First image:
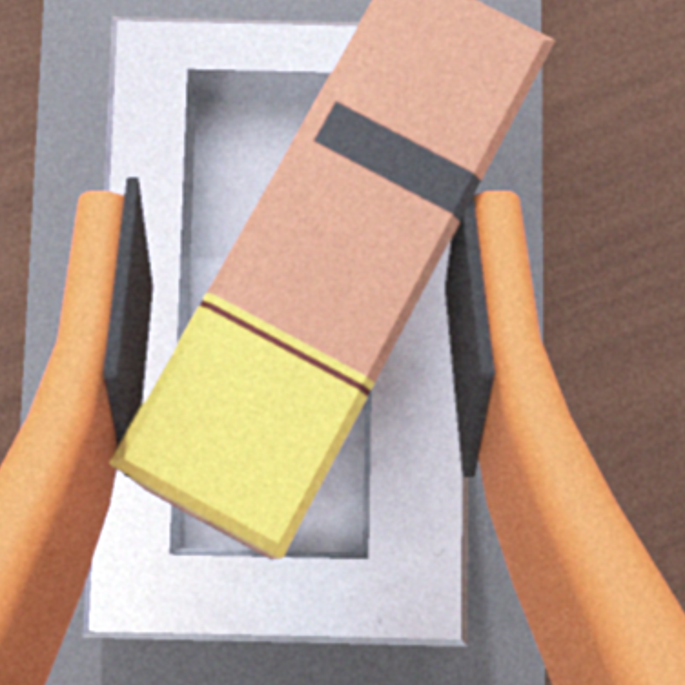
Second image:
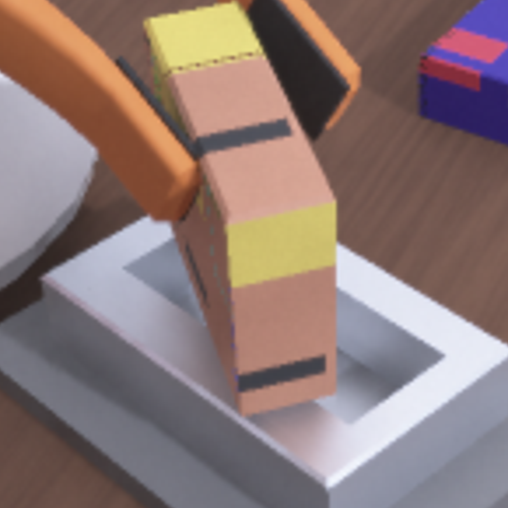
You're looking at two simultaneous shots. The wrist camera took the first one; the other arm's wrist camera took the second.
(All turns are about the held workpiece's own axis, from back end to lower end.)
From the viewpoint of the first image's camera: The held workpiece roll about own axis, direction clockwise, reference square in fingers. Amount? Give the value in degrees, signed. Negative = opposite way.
28
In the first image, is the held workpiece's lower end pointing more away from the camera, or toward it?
away
